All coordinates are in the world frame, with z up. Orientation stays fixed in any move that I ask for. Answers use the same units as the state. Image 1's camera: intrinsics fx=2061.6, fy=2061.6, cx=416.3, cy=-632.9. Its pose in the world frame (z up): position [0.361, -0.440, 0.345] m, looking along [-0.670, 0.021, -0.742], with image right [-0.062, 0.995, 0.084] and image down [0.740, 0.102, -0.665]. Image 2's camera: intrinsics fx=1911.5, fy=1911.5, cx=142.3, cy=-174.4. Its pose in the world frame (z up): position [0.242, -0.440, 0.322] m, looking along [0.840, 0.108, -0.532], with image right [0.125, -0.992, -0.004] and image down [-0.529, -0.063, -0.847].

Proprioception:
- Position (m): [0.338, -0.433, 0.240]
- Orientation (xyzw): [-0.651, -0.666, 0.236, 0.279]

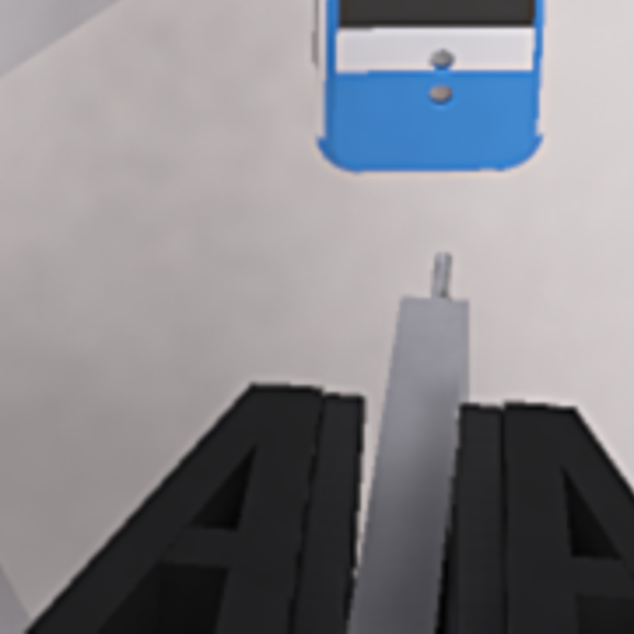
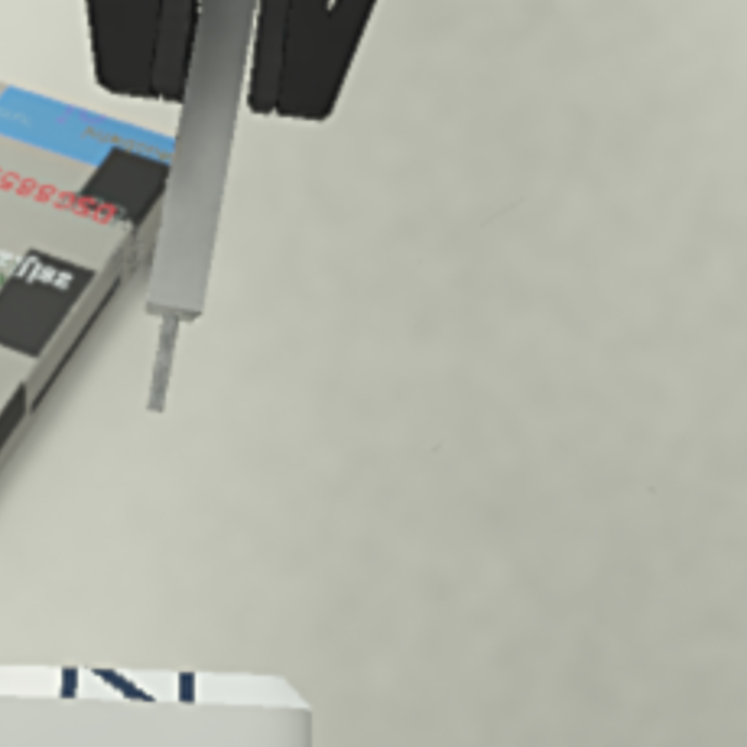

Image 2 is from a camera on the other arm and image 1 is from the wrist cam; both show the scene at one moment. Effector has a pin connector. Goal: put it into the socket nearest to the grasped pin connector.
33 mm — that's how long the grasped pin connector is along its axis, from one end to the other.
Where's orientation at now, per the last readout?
[-0.651, -0.666, 0.236, 0.279]
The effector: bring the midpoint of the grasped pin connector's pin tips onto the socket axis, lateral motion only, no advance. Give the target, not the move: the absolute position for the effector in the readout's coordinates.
[0.337, -0.432, 0.241]
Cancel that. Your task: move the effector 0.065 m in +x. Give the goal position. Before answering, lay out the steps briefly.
Now at [0.338, -0.433, 0.240]
Move by [0.065, 0.000, 0.000]
x: 0.338 + 0.065 = 0.403
y: -0.433 + 0.000 = -0.433
z: 0.240 + 0.000 = 0.240
Answer: [0.403, -0.433, 0.240]
